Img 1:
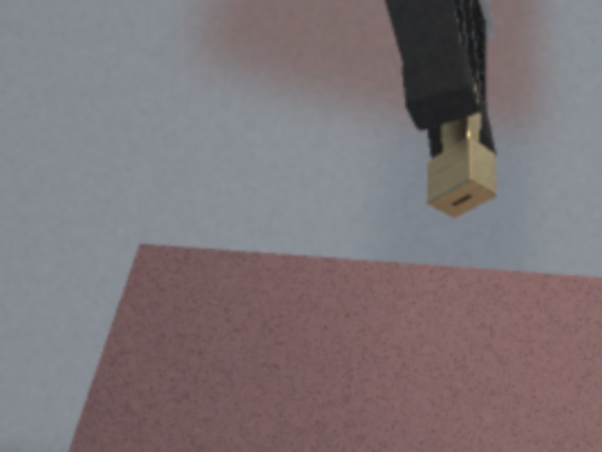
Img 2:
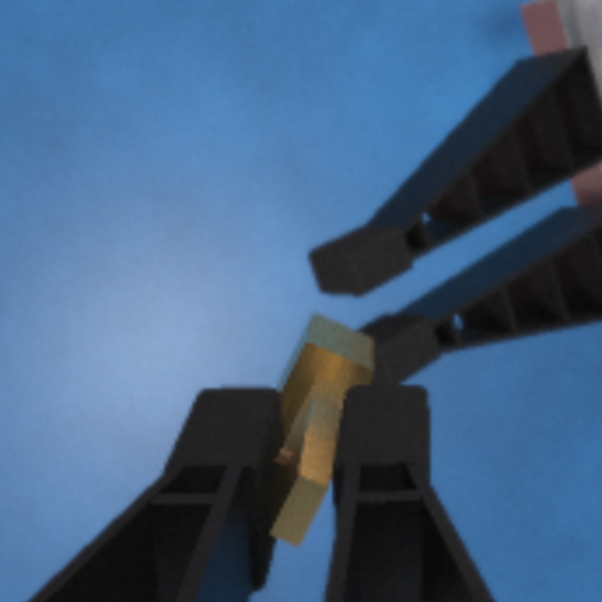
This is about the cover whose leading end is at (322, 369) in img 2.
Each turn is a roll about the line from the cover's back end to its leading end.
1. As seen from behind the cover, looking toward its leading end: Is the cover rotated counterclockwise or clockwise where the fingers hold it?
Clockwise
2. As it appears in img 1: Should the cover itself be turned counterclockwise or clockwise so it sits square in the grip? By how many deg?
Clockwise, 27 degrees
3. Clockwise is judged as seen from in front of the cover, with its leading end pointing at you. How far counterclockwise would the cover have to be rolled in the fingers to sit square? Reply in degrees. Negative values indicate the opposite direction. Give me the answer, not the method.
-27
